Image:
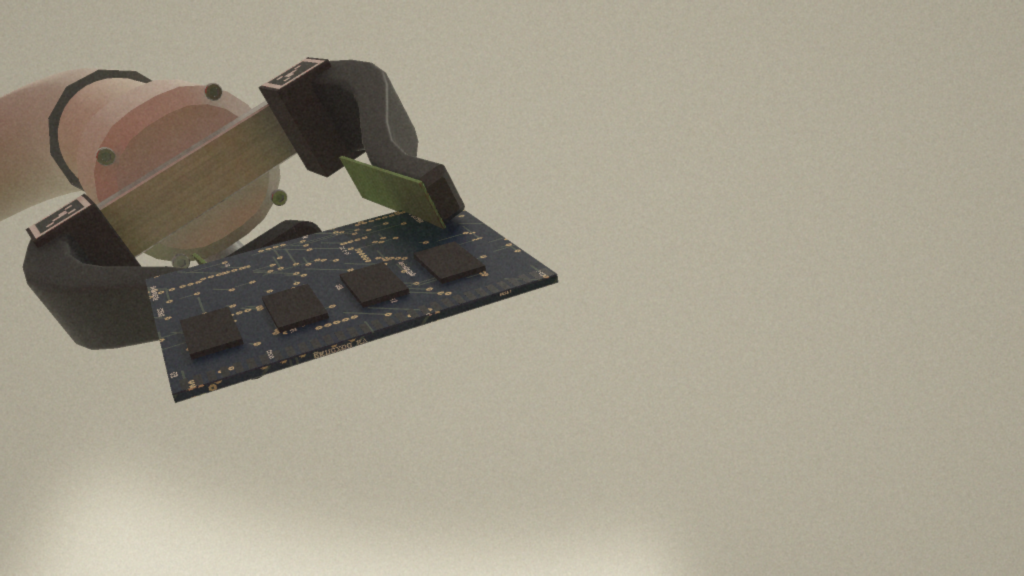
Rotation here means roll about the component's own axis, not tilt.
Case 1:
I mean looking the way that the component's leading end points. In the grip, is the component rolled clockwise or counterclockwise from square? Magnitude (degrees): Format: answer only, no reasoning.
17° counterclockwise

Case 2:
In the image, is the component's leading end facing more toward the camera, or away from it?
toward

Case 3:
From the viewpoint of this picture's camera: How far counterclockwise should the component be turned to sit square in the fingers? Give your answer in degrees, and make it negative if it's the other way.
17
